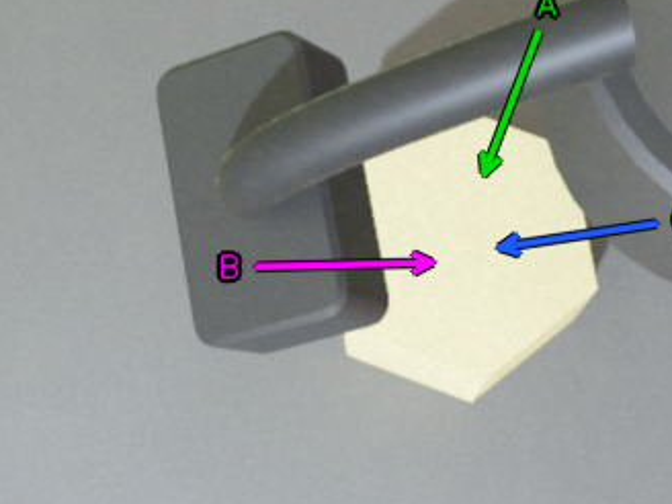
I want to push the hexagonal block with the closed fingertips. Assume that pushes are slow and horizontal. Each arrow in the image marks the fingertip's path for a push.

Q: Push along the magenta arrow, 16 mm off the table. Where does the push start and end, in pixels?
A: From [257, 266] to [431, 262]

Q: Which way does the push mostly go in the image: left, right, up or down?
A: right

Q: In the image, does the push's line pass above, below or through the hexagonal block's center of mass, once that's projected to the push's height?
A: Through it

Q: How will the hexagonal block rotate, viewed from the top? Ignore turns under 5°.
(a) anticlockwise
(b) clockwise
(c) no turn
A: c
